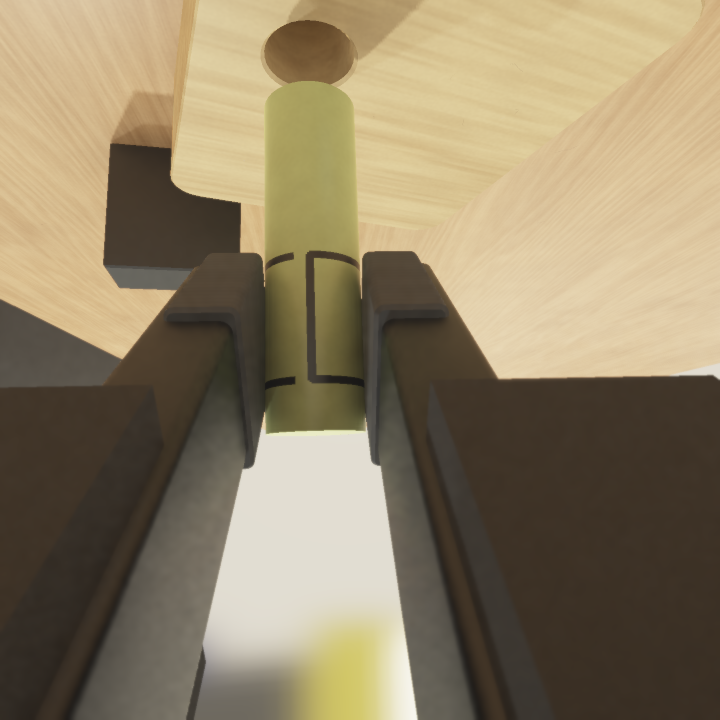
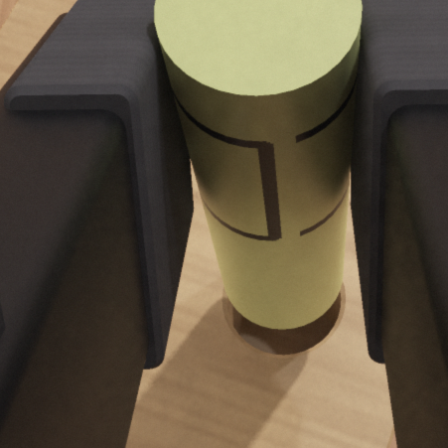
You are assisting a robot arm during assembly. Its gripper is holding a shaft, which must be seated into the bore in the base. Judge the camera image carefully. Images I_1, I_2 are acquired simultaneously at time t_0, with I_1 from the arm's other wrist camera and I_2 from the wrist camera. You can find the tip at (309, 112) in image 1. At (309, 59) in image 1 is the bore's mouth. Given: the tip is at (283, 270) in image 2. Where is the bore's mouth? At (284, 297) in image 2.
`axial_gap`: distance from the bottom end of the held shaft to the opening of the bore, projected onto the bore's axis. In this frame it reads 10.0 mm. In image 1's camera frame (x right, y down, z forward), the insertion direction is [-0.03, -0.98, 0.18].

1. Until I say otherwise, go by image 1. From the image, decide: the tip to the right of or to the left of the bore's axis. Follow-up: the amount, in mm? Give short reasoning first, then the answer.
Tip at (309, 112), bore at (309, 59)
Gap along the axis ≈ 10.0 mm
Pushed straight in, it lands at (308, 59)
Its miss has a component of 0.8 px left
Scale that way ≈ 5.86 px/mm
Offset = 0.8 / 5.86 = 0.1 mm
=> Left, 0.1 mm

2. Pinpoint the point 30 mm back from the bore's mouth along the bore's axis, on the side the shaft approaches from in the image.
(311, 224)

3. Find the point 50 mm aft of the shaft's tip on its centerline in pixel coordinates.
(315, 410)

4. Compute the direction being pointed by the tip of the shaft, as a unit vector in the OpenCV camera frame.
[-0.03, -0.98, 0.18]

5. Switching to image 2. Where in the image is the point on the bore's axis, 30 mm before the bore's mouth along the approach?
(276, 202)

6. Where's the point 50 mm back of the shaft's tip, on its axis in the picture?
(260, 34)

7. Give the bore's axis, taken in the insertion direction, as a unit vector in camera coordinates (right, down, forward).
[-0.01, 0.44, 0.90]

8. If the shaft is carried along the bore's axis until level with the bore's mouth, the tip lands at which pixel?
(285, 297)

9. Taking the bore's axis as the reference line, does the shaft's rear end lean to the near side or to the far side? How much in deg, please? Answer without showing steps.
0 degrees

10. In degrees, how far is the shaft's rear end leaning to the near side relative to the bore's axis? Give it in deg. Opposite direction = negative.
0
